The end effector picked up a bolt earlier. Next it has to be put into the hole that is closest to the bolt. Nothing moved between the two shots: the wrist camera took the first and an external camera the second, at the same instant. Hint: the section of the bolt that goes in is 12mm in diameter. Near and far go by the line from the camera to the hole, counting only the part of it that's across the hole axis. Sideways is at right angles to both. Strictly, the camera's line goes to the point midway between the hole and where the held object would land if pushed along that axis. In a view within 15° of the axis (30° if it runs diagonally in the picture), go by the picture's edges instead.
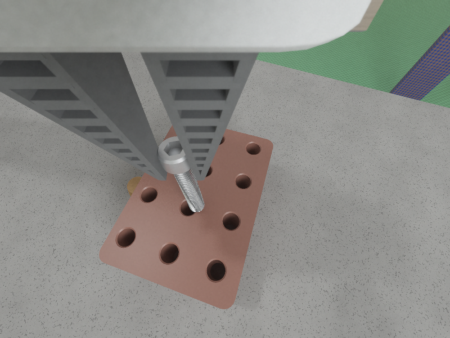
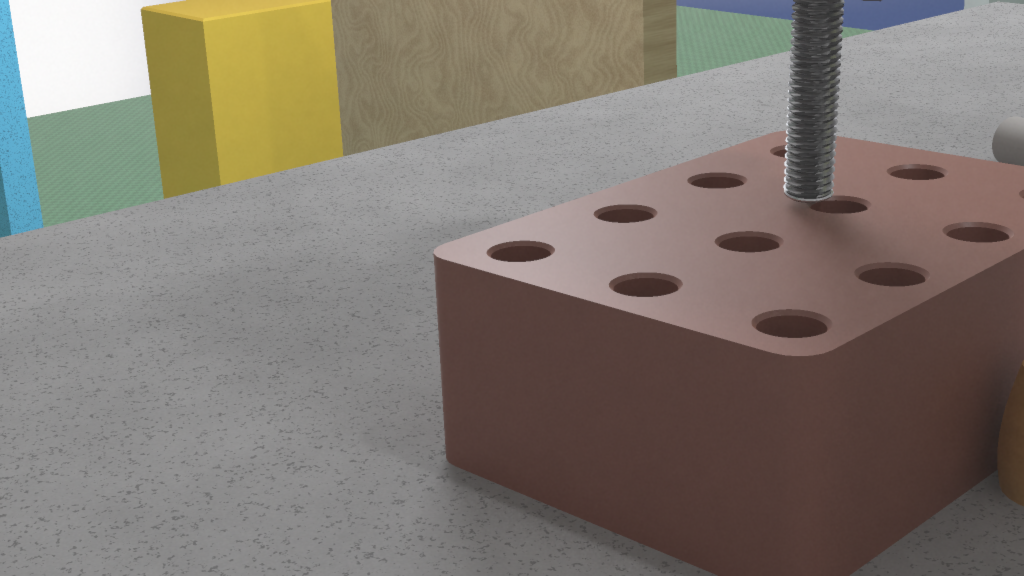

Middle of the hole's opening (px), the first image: (188,207)
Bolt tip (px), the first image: (197,205)
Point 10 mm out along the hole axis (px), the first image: (186,203)
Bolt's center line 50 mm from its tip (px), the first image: (183,170)
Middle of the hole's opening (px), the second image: (838,204)
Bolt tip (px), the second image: (808,193)
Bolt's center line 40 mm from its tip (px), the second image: (816,32)
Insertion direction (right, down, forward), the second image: [0.04, 0.94, 0.34]
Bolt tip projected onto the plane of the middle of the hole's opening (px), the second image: (808,202)
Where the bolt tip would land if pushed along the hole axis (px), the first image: (197,206)
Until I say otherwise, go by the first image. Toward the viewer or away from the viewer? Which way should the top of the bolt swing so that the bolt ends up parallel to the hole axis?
Toward
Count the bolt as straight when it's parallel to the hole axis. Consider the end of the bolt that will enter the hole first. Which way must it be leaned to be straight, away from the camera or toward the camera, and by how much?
Away from the camera, 7°
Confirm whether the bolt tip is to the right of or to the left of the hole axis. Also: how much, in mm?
Right, 7 mm
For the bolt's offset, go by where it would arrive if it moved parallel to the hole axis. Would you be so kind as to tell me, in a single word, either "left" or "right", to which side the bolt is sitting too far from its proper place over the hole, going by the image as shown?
right
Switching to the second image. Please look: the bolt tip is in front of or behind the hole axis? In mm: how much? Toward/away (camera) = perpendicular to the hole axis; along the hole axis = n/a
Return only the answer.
Behind, 1 mm
